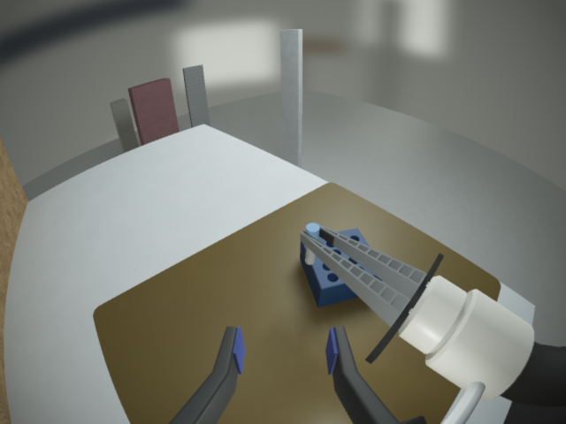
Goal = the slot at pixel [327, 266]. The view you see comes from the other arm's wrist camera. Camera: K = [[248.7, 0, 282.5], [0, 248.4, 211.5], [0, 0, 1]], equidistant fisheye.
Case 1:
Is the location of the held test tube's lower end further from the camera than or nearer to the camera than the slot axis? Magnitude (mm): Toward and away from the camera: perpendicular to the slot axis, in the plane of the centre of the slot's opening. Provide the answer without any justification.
nearer, 8 mm

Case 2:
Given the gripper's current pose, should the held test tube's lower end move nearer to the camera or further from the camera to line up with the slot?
further

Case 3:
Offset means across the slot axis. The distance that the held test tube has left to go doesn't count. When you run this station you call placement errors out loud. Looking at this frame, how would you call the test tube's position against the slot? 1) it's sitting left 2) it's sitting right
1

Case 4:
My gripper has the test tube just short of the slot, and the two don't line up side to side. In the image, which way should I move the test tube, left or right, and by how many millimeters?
Right, 21 mm

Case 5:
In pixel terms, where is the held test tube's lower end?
[309, 261]

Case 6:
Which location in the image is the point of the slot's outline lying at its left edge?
[322, 265]

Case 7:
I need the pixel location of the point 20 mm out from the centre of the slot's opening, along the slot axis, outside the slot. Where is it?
[329, 255]

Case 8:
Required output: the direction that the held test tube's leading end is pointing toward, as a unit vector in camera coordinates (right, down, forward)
[0.02, 0.78, 0.62]

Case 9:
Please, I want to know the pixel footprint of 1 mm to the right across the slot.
0.8

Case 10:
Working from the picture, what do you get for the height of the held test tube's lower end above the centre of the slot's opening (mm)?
15 mm

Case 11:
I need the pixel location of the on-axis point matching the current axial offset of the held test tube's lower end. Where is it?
[329, 258]

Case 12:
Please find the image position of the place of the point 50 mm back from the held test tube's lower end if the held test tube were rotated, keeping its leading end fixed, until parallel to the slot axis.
[312, 228]

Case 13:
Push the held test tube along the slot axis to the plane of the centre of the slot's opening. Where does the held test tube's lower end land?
[309, 269]
